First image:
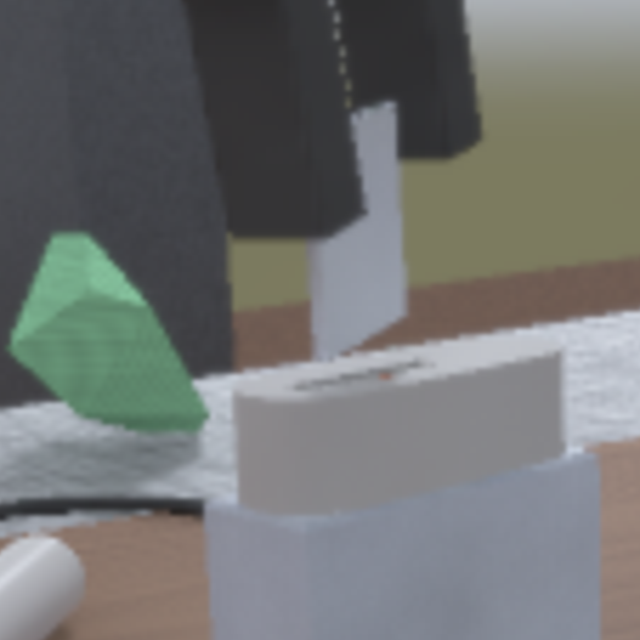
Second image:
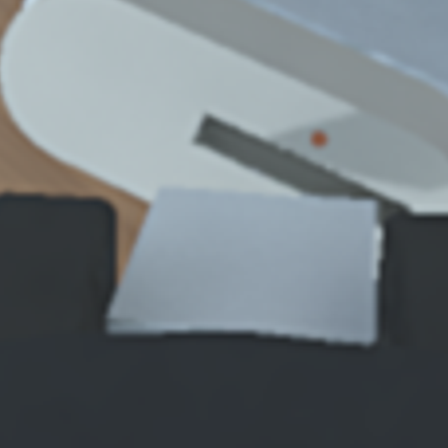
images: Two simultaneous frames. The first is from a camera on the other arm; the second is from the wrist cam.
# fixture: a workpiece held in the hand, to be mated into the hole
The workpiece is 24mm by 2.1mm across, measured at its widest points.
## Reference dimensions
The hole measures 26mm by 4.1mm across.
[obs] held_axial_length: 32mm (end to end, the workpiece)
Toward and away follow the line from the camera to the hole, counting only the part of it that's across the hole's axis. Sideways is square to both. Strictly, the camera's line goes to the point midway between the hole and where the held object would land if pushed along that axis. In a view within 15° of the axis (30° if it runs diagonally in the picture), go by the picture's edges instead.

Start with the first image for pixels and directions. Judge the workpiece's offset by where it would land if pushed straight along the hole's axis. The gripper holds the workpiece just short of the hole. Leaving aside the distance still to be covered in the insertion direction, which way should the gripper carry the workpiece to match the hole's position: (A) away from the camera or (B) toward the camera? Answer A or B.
B
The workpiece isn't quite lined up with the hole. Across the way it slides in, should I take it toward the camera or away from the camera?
toward
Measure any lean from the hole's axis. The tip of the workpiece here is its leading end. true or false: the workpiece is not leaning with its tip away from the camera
false
